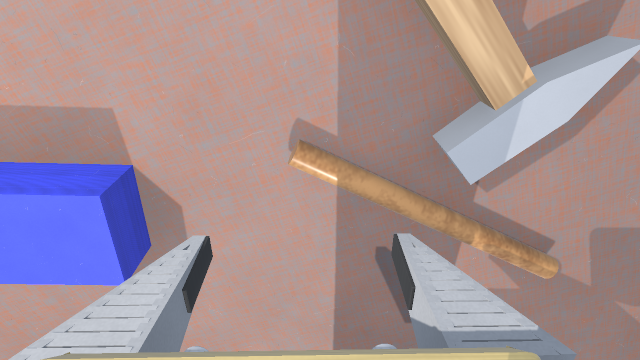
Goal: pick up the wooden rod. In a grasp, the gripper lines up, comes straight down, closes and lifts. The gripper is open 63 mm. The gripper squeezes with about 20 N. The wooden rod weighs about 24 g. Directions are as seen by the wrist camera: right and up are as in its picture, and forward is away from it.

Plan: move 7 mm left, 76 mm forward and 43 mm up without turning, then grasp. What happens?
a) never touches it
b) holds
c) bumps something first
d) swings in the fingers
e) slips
e
